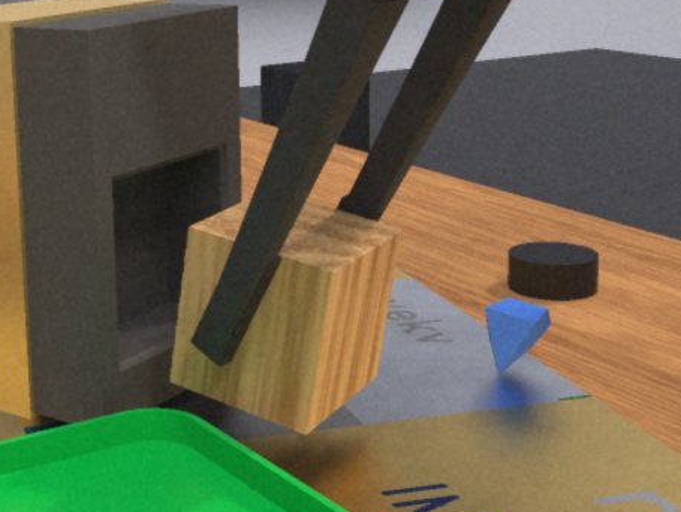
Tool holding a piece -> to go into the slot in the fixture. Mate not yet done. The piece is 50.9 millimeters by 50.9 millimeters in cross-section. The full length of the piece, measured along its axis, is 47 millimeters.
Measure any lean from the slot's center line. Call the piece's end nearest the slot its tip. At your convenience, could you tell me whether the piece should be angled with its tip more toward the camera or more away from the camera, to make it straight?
Away
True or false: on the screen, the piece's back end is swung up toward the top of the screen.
False
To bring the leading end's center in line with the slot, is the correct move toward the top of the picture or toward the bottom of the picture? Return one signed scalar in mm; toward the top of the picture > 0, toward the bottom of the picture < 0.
7
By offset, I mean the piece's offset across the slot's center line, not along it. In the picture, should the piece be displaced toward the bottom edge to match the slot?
No
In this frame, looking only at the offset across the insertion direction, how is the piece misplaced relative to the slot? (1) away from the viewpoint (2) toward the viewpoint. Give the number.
1
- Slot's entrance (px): (175, 252)
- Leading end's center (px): (219, 282)
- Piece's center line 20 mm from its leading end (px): (275, 301)
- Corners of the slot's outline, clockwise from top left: (116, 182), (224, 148), (228, 314), (123, 364)
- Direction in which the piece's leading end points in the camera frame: [-0.82, -0.24, 0.51]
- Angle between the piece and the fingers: 72°
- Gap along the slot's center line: 17 mm
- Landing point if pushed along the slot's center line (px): (175, 274)
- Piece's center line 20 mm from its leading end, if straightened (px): (273, 292)
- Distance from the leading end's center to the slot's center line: 7 mm
